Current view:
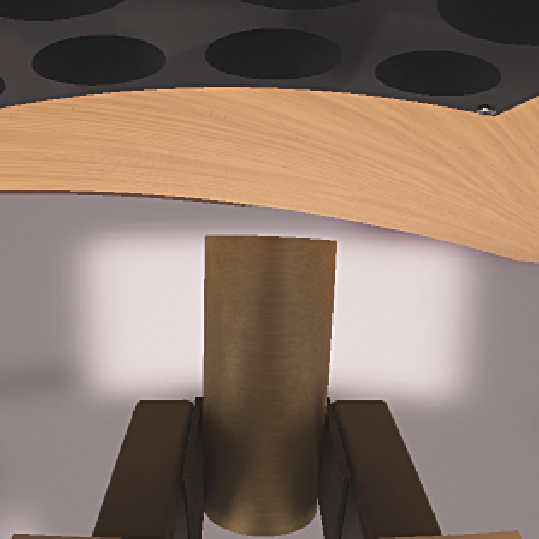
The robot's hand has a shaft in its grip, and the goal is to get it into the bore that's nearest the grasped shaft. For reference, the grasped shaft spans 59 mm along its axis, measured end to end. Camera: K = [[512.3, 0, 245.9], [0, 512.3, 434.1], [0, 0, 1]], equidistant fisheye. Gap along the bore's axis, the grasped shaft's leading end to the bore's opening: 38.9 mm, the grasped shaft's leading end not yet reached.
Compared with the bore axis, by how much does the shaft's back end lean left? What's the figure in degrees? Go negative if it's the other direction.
2

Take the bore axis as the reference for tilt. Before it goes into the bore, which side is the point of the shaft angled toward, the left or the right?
It's angled toward the right.

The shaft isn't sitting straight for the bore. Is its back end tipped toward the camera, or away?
Away

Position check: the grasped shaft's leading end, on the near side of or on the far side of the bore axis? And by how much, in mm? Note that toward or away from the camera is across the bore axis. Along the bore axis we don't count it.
Far side, 0.3 mm

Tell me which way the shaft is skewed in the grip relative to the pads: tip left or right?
Right

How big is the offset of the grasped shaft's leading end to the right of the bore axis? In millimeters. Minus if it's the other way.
-0.6
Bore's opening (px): [273, 56]
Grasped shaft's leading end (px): [271, 237]
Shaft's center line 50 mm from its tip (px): [261, 470]
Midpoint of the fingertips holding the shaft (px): [261, 439]
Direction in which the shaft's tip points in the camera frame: [0.03, -0.93, -0.36]
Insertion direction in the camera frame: [0.00, -0.95, -0.31]
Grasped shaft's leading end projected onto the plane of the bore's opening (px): [270, 57]
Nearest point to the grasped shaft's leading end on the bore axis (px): [274, 237]
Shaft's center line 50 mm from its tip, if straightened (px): [268, 474]
